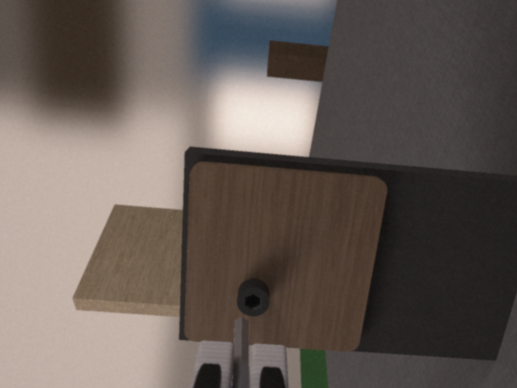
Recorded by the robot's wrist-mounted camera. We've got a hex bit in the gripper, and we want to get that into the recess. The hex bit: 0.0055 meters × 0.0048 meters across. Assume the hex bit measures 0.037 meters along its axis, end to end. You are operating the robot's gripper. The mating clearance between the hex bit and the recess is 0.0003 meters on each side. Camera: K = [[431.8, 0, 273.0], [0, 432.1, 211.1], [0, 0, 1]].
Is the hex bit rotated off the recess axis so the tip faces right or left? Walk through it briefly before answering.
Tip at (241, 323)
30 mm back along its center line: (240, 381)
If it were straight, that would be at (236, 380)
The difference has a component of 4.1 px right
At about 3.44 px/mm, that's 4.1 / 3.44 = 1.2 mm
Its back end leans asin(1.2 / 30) = 2° that way, so its tip points left
Answer: left

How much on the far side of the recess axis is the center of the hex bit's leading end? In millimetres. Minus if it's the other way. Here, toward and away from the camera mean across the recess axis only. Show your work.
Tip at (241, 323), recess at (253, 302)
Gap along the axis ≈ 15.8 mm
Pushed straight in, it lands at (243, 300)
Its miss has a component of 1.1 px closer to the camera
Scale that way ≈ 2.26 px/mm
Offset = 1.1 / 2.26 = 0.5 mm
Answer: -0.5
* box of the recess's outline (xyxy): [246, 295, 260, 308]
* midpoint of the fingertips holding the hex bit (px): (241, 362)
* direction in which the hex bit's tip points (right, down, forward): [-0.06, -0.33, 0.94]
